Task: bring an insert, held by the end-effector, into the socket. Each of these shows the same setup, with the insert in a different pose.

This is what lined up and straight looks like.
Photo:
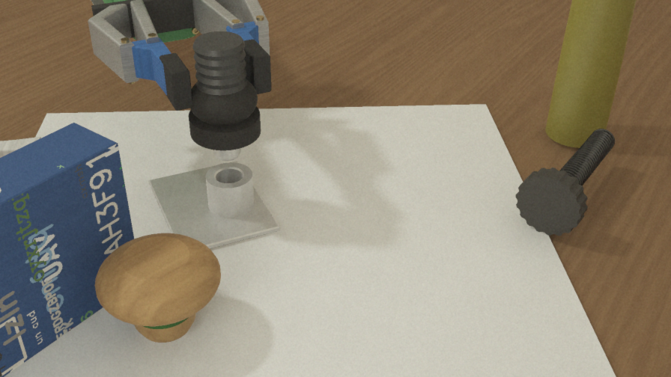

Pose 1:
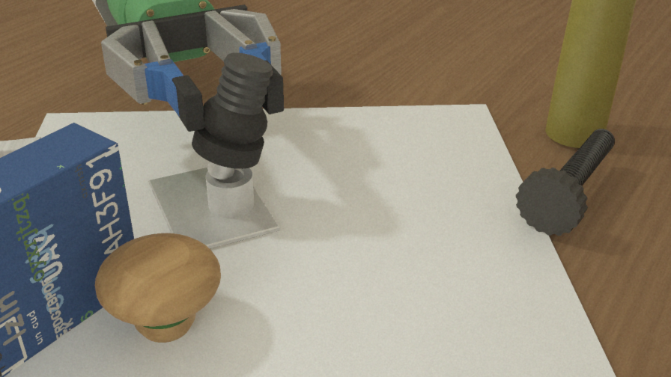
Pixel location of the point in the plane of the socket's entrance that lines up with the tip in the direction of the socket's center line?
(219,176)

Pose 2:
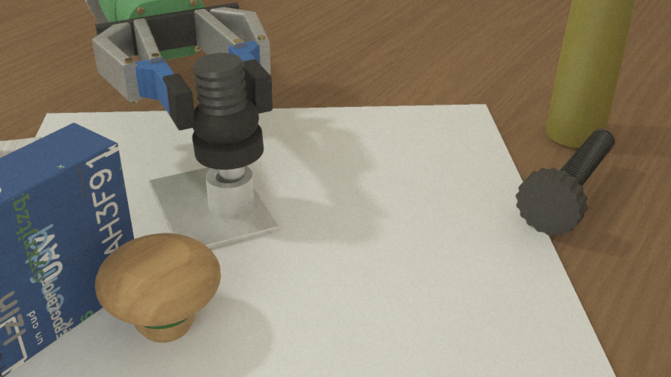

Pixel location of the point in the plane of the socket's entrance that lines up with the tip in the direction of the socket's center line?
(232,175)

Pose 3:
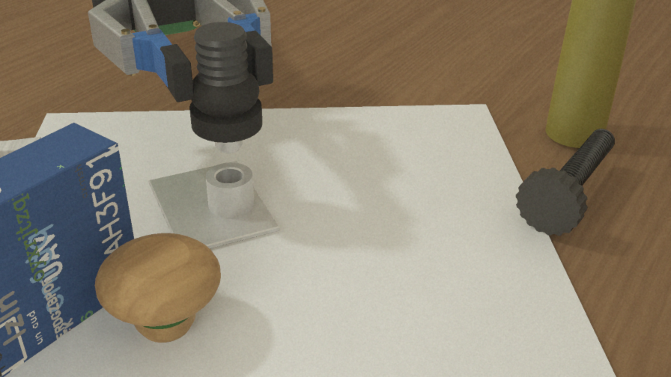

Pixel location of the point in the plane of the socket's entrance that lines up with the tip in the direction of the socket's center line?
(231,176)

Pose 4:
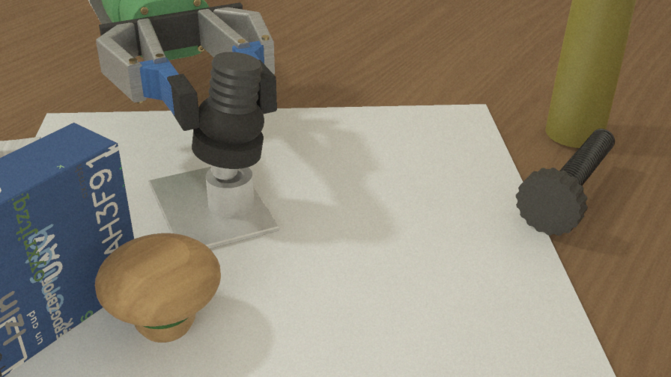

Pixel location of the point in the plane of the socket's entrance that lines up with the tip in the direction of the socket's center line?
(224,177)

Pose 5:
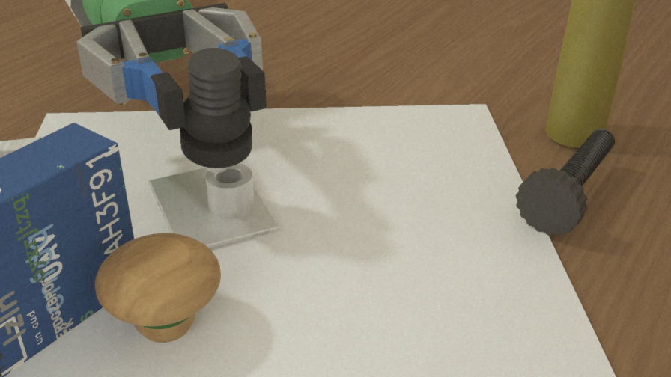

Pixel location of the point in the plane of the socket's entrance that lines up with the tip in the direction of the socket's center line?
(218,179)

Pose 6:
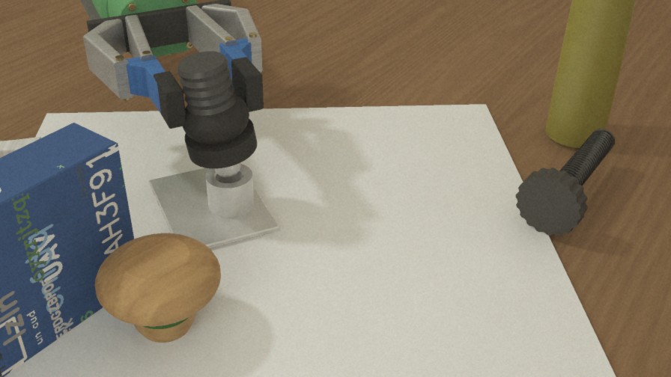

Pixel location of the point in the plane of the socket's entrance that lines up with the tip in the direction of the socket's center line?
(229,175)

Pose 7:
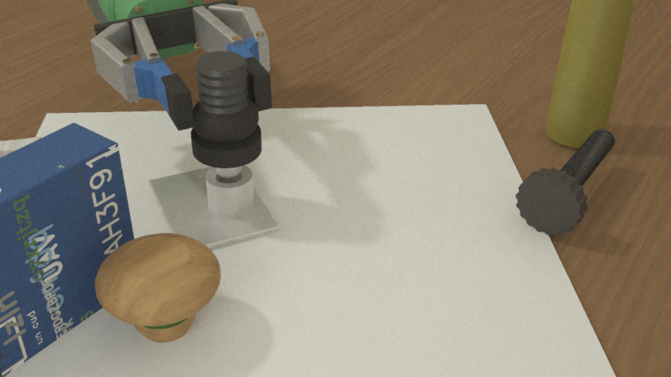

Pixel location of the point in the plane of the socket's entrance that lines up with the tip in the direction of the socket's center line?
(229,175)
